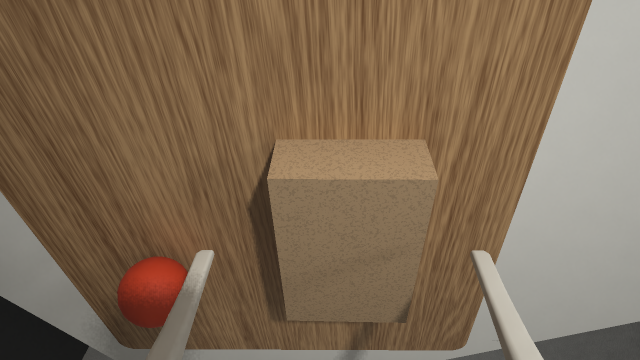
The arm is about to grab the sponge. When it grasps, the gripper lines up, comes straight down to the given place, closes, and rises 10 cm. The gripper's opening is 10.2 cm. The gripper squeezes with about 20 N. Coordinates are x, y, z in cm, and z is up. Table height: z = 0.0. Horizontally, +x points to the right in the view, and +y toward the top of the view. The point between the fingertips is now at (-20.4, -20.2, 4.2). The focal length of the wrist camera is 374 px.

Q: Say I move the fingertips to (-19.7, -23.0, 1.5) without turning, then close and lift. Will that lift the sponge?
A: Yes.

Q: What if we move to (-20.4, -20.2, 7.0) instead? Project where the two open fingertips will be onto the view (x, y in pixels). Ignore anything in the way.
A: (193, 316) and (494, 320)

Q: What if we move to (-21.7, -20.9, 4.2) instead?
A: (185, 262) and (433, 262)
